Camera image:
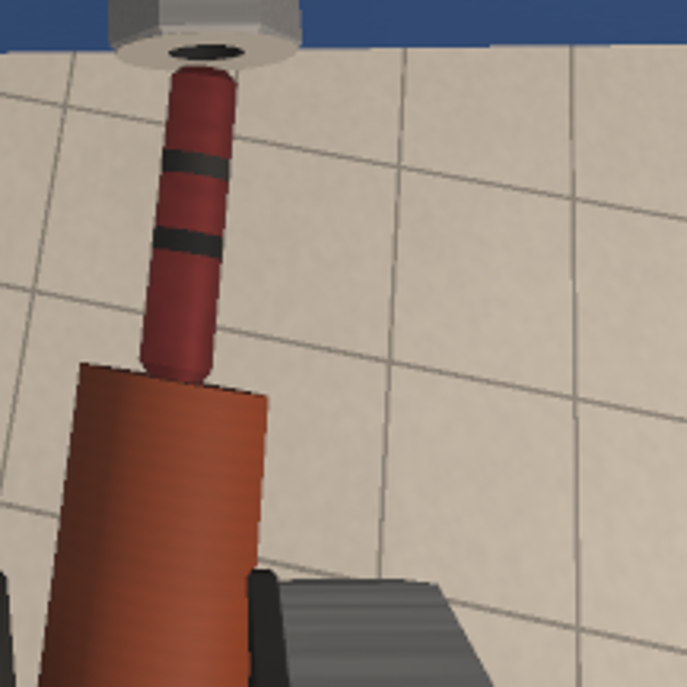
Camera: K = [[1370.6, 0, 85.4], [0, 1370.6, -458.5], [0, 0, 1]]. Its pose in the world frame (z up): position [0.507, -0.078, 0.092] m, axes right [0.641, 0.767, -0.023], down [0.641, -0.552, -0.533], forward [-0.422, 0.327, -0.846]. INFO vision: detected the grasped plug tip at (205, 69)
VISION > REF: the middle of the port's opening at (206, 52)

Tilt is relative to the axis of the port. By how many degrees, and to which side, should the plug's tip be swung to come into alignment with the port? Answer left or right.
9 degrees, left
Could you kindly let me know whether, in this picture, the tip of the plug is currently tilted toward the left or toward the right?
The tip is tilted toward the right.
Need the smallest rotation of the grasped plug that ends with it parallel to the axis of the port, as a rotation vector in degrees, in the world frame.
[-1, -2, 9]
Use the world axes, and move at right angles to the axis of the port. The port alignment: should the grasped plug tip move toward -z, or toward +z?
+z
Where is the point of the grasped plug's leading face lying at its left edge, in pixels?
(182, 66)
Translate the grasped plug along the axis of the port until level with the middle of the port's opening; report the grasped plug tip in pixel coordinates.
(205, 62)
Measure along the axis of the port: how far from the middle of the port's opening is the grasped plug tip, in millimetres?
0 mm
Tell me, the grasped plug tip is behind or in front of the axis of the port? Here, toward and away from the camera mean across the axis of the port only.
behind
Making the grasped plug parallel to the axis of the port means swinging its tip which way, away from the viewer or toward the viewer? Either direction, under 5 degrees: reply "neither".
neither
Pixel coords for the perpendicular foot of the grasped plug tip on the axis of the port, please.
(206, 59)
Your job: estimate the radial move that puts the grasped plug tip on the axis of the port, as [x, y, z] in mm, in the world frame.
[-0.1, -0.1, 2.6]
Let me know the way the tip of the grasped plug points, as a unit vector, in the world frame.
[-0.66, 0.75, 0.04]
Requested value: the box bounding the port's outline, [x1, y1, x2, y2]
[167, 43, 244, 60]
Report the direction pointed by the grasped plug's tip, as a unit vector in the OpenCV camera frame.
[0.15, -0.86, 0.49]
